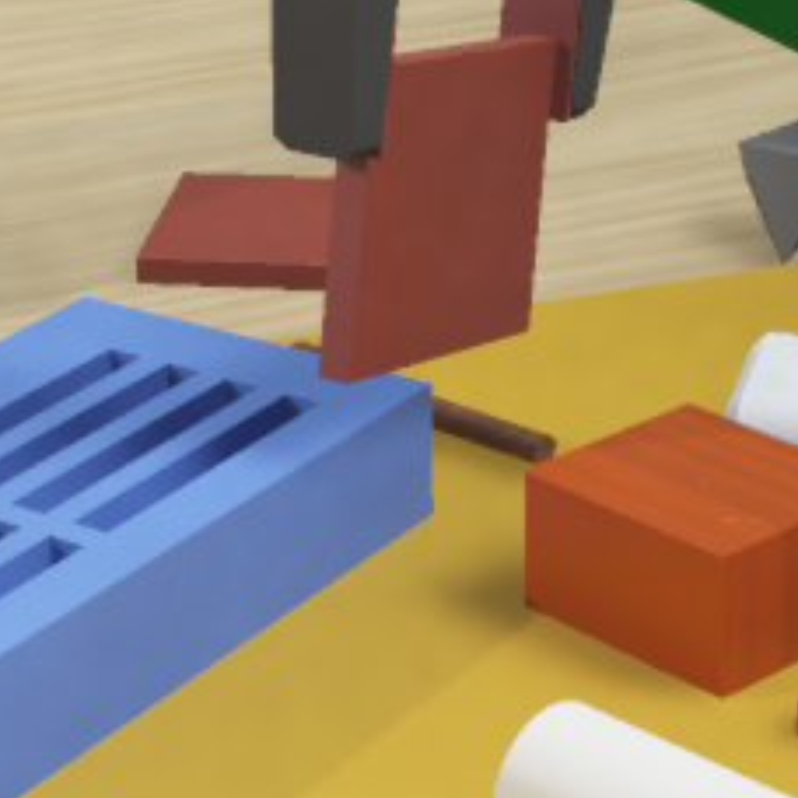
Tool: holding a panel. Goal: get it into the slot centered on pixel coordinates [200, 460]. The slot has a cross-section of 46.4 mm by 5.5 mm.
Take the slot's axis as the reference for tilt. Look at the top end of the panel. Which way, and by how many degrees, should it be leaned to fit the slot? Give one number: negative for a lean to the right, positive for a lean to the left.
+5.8°
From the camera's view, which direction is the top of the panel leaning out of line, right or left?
Right
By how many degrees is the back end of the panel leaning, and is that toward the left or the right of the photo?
5.8°, toward the right.
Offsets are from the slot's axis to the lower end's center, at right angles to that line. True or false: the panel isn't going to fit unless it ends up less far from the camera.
True
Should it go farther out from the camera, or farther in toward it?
Farther in toward the camera, 15.6 mm.
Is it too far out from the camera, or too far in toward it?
Too far out from the camera, 15.6 mm.
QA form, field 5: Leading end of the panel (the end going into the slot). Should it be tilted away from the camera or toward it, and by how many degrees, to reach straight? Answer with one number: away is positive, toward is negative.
9.4°
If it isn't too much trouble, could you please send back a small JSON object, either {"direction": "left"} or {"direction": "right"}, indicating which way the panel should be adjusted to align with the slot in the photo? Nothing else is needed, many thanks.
{"direction": "left"}
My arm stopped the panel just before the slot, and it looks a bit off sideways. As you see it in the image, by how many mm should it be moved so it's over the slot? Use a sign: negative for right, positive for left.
+29.8 mm
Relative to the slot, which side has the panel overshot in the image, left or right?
Right
